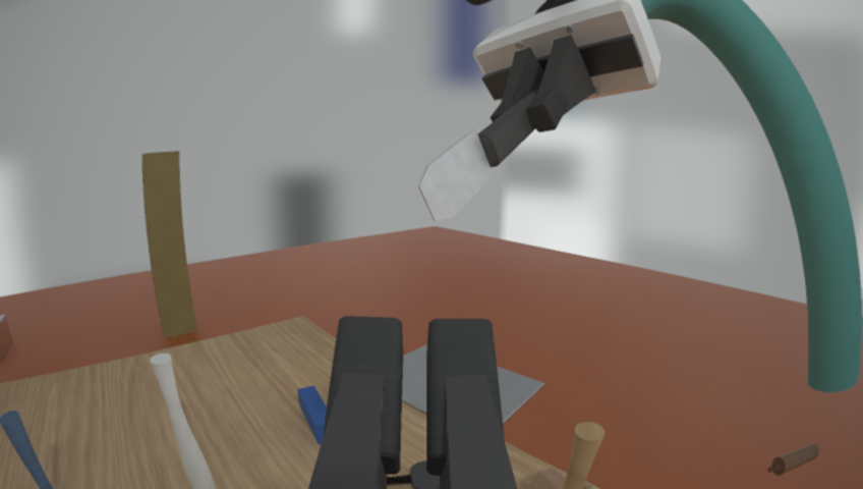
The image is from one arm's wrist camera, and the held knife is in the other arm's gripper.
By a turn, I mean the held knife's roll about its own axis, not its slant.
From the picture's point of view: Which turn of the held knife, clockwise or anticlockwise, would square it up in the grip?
Anticlockwise

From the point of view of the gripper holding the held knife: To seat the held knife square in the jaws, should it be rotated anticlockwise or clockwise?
Clockwise

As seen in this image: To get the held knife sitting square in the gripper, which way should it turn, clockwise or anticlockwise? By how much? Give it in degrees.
Anticlockwise, 3.1°

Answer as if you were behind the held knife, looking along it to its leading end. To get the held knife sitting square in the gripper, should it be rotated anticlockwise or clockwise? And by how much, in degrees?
Clockwise, 3.1°
